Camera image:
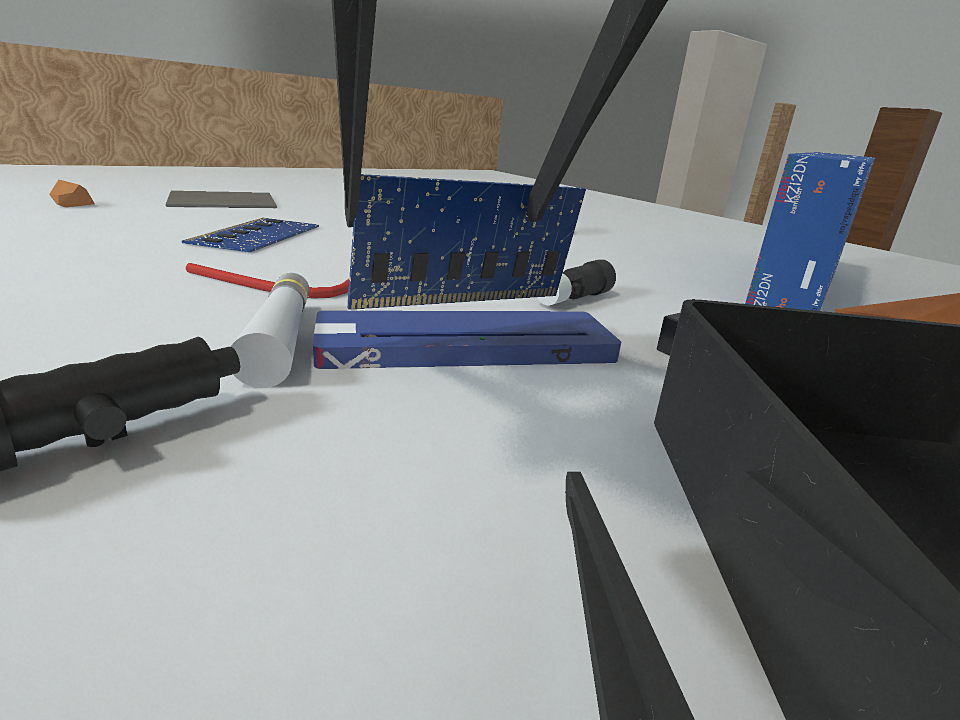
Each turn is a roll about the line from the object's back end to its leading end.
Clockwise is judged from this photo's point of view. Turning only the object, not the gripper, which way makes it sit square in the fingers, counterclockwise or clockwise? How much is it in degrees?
Clockwise, 9°
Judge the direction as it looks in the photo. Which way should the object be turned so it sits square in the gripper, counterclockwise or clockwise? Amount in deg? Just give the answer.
Clockwise, 9°
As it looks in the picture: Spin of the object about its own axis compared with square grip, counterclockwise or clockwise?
Counterclockwise
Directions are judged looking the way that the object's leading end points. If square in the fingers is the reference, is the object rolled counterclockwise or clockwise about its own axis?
Counterclockwise
